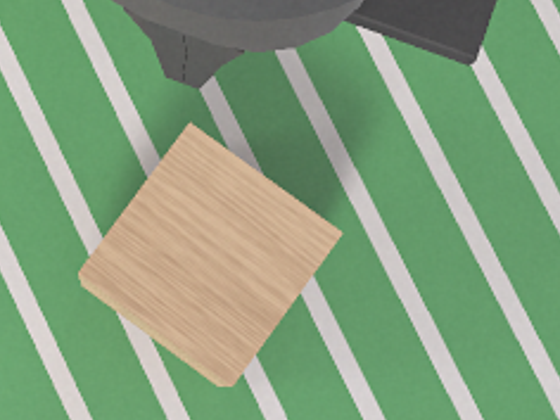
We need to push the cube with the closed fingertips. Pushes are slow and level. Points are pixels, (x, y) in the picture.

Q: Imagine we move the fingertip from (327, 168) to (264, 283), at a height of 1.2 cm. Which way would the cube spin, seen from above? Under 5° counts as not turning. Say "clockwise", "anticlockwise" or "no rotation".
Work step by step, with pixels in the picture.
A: In the picture, it goes mostly down.
The center of mass is at (204, 261). Projected to the push's height, it's at (201, 265).
The push's line passes right of the center of mass.
Pushing down, right of the center of mass, turns it clockwise.
Answer: clockwise
